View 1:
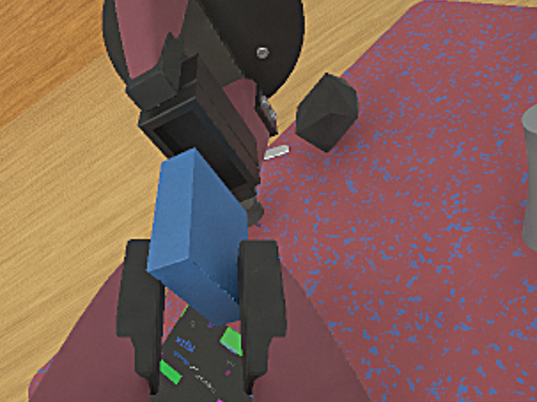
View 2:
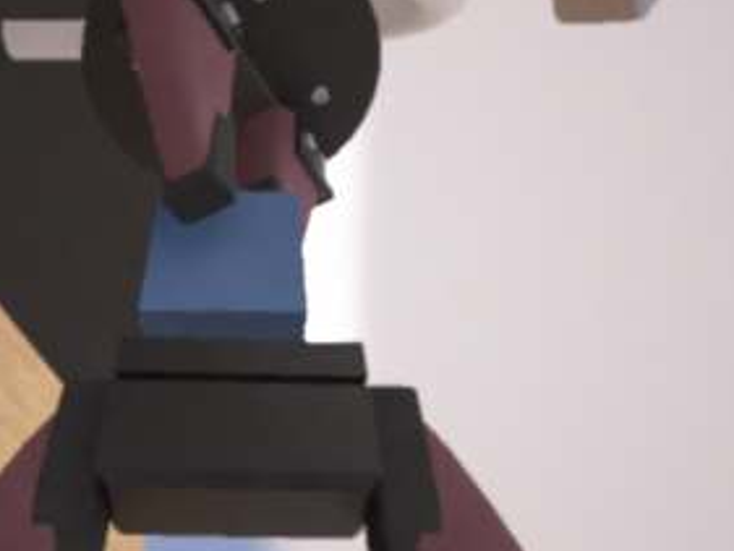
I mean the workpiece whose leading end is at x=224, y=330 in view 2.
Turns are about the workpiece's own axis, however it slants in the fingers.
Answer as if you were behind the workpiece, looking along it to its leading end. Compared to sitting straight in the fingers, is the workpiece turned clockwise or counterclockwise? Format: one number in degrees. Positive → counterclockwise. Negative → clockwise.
31.5

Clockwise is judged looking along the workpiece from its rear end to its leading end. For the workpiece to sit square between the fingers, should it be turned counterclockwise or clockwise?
Clockwise

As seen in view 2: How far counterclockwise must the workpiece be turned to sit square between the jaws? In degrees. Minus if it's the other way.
31.5
